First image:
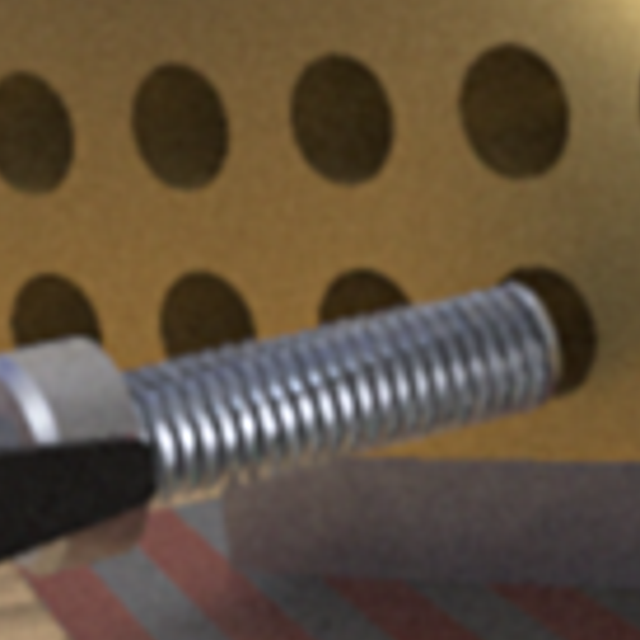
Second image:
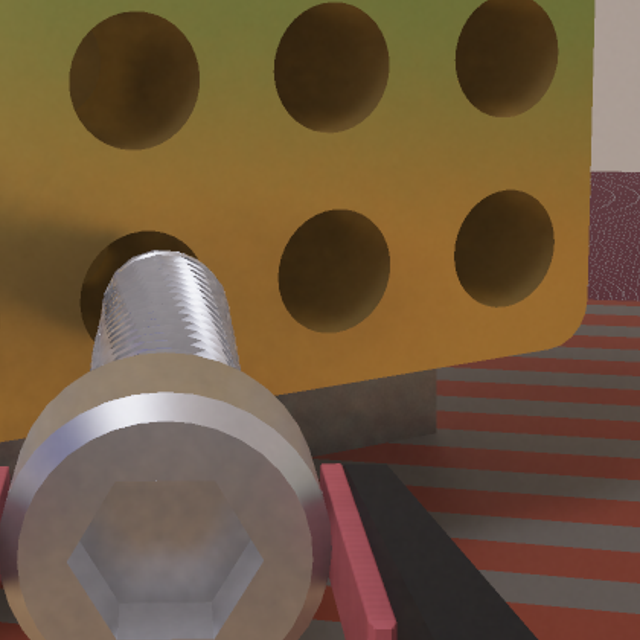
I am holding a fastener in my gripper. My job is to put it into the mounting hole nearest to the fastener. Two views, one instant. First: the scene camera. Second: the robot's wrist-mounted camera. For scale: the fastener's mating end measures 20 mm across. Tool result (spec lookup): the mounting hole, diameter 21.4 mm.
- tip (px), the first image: (526, 346)
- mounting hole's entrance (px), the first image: (540, 333)
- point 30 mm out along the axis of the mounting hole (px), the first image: (419, 373)
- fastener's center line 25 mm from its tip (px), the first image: (384, 380)
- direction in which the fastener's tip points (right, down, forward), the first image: [0.77, -0.18, 0.61]
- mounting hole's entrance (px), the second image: (144, 296)
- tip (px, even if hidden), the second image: (164, 309)
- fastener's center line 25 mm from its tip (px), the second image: (165, 359)
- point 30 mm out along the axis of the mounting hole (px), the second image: (219, 345)
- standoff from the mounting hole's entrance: 6 mm
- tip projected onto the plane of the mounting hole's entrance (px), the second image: (152, 301)
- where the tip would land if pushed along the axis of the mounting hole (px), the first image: (548, 339)

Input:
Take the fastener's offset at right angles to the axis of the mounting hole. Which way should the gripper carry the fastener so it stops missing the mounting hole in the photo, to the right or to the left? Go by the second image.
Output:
It should carry it to the left.

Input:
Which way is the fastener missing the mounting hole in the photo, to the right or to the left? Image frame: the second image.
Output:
It's missing it to the right.

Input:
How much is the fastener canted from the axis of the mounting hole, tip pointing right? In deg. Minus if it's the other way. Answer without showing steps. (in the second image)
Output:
21

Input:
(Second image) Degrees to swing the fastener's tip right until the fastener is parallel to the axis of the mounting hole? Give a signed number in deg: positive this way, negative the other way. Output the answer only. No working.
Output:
-21

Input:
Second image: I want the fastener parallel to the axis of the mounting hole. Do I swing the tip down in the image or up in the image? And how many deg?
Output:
1° down

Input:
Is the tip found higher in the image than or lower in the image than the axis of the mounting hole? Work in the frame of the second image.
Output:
lower
